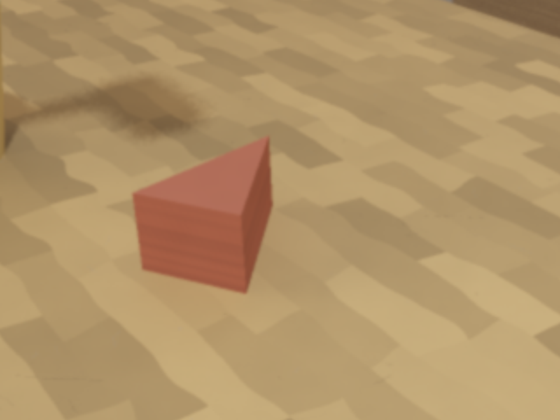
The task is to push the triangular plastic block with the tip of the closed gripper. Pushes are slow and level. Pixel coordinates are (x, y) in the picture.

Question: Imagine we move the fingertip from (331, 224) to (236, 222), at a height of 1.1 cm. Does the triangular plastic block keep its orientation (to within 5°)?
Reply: No.
